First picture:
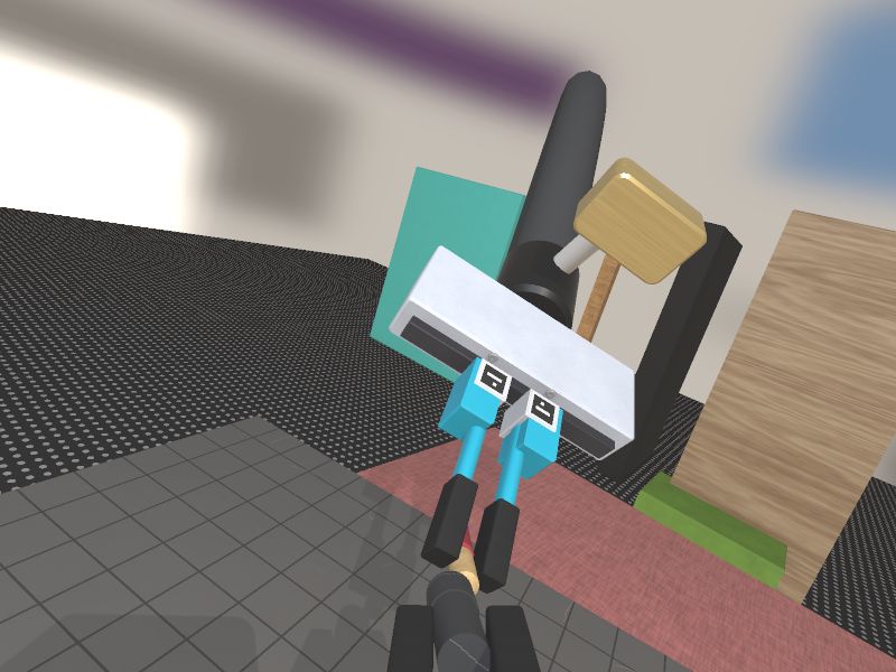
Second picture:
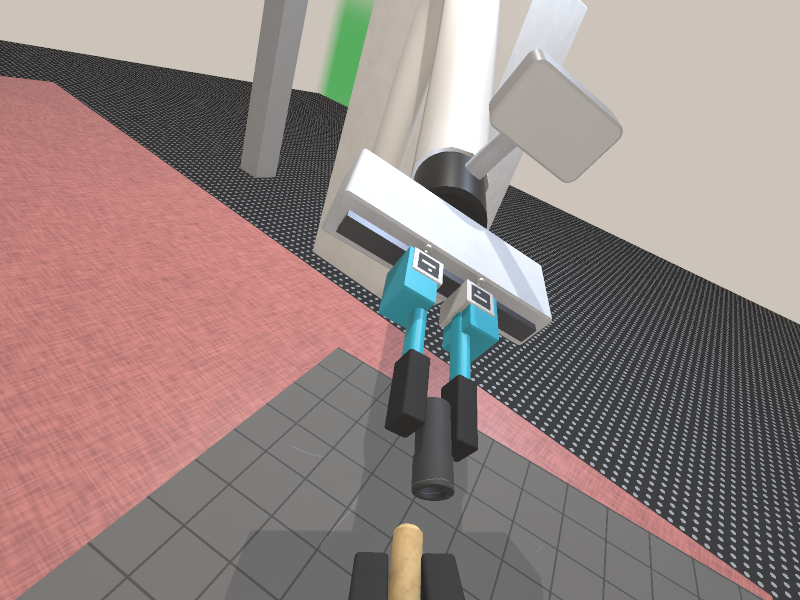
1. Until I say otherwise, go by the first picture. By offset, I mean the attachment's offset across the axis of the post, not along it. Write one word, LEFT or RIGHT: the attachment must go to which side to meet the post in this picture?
RIGHT
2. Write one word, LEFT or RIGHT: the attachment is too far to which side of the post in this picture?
LEFT
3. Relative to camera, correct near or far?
Far
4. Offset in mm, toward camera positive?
5 mm
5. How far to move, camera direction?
5 mm away from the camera.
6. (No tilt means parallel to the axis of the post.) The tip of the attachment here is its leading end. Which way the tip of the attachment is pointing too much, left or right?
It points too much to the left.
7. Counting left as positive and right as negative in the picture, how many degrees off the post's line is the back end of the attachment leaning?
-3.3°
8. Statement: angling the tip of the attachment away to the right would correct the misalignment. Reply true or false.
true
